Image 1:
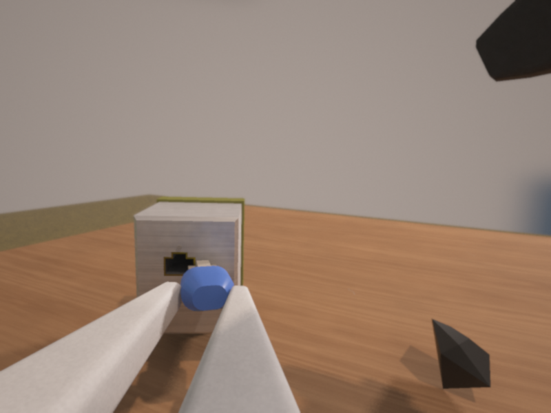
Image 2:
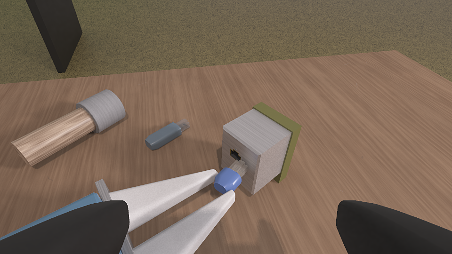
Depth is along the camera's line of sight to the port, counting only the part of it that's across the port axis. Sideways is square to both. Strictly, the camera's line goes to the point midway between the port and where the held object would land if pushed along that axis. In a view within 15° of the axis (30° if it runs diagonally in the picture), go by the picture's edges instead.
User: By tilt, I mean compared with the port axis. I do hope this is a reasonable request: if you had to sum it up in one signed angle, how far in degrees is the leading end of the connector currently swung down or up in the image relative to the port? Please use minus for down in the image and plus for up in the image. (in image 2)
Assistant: +8°
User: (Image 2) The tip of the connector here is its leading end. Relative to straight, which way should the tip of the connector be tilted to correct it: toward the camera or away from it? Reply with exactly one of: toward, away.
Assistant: toward
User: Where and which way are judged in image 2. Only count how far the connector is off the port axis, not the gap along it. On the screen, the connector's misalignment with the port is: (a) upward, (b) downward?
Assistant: (b) downward
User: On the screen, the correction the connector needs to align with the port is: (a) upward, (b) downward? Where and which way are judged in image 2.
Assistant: (a) upward
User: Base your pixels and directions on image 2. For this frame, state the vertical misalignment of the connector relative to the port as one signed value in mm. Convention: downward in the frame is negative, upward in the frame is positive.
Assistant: -9.6 mm
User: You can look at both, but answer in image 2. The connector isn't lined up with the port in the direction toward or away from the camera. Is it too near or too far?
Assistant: Too near
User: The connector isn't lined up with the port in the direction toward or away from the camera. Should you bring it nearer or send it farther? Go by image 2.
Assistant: Farther
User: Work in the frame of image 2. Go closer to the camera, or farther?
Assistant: Farther.
